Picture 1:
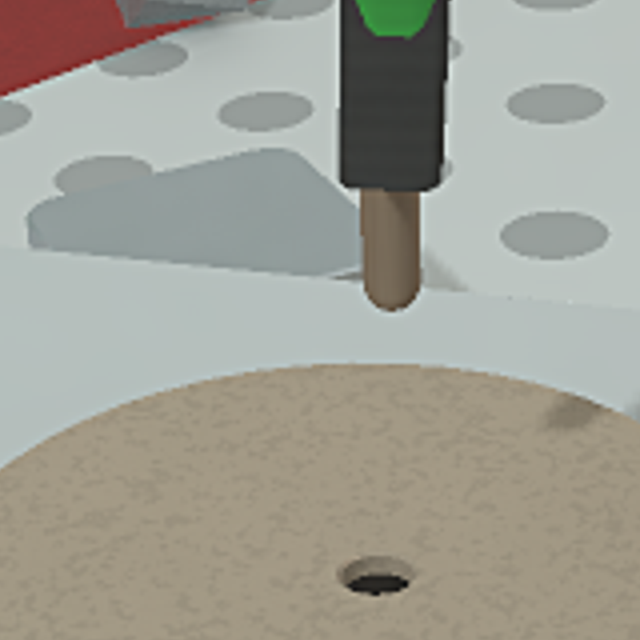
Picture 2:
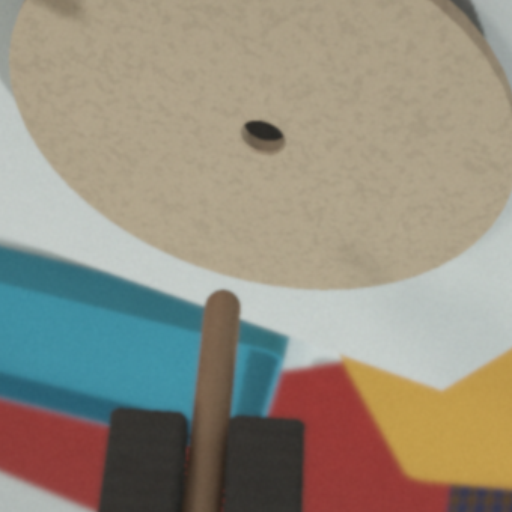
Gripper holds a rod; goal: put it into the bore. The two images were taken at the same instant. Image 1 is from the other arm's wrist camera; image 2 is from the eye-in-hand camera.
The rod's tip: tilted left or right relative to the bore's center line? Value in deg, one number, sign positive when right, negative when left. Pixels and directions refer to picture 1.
0
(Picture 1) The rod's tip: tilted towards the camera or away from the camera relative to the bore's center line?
away
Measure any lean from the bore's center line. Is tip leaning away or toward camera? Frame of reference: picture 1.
away
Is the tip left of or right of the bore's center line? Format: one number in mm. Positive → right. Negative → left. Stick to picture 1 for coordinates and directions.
2.2
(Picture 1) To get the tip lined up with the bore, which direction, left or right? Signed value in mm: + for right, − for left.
-2.2
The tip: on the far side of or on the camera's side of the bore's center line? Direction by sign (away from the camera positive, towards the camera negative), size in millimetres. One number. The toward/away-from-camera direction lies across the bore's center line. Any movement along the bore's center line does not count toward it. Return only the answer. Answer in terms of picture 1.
-1.2
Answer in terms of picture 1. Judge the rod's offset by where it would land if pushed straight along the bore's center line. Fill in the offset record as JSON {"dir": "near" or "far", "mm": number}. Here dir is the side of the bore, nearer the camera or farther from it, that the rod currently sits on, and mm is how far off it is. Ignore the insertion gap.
{"dir": "near", "mm": 1.2}
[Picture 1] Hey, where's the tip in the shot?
[392, 305]
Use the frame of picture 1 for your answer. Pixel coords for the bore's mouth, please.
[377, 572]
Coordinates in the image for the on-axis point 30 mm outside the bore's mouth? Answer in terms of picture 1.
[364, 264]
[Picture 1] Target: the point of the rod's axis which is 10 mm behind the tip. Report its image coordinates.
[389, 201]
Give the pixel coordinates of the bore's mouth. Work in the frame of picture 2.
[261, 138]
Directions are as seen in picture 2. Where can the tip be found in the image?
[224, 292]
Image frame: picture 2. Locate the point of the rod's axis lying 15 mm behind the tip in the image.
[213, 399]
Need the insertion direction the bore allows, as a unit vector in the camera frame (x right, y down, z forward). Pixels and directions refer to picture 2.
[0.23, -0.91, 0.35]
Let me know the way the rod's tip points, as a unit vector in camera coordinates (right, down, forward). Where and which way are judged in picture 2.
[0.08, -0.93, 0.36]
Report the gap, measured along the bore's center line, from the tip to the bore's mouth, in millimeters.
26.8 mm
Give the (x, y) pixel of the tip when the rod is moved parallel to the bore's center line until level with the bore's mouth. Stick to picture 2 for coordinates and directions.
[269, 129]
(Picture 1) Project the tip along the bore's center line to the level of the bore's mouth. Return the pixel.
[402, 578]
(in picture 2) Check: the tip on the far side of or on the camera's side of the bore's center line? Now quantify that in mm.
camera's side, 2.3 mm
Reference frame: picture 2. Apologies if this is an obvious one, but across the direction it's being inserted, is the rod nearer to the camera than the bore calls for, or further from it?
nearer
